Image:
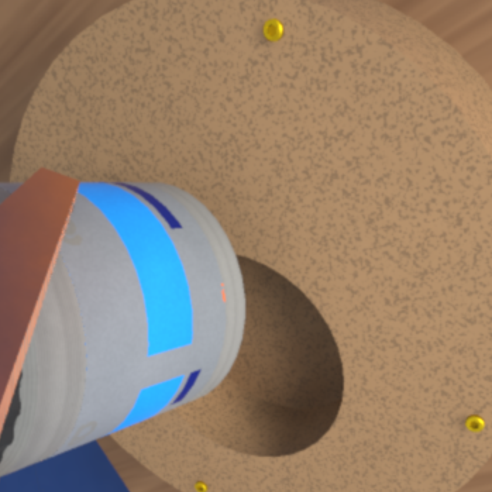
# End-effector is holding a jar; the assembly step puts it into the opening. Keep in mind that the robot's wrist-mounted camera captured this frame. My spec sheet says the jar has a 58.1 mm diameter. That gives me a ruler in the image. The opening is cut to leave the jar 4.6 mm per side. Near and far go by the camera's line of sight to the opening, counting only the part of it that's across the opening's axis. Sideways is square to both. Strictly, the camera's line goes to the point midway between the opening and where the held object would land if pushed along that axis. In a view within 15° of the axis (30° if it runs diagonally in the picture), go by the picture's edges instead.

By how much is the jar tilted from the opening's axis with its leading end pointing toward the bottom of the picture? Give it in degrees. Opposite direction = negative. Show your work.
Leading end at (162, 294)
30 mm back along its center line: (69, 312)
If it were straight, that would be at (88, 345)
The difference has a component of 37.5 px toward the top of the picture
At about 4.42 px/mm, that's 37.5 / 4.42 = 8.5 mm
Its back end leans asin(8.5 / 30) = 16° that way, so its leading end points toward the bottom of the picture
=> 16
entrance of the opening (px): (235, 361)
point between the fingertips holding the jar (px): (27, 315)
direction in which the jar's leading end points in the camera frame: [0.57, -0.19, 0.80]
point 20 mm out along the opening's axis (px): (200, 395)
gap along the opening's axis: 14.5 mm
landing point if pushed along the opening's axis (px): (191, 274)
